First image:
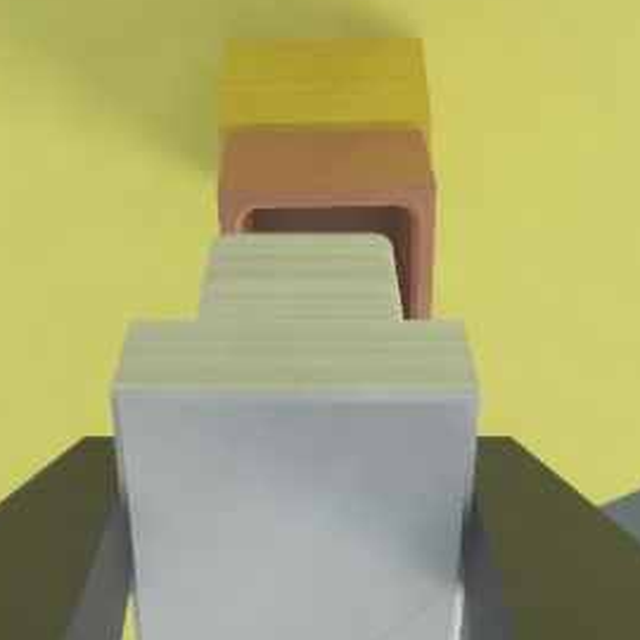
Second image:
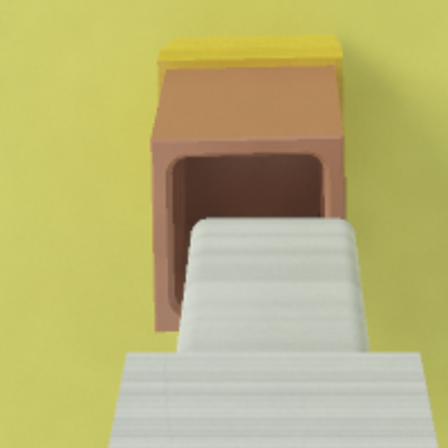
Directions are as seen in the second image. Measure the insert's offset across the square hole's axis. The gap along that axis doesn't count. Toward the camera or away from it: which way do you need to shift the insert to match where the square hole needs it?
Toward
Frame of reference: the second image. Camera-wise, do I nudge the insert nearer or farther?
nearer
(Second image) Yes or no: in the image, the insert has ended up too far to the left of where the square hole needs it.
No
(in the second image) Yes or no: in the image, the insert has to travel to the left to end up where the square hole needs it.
Yes
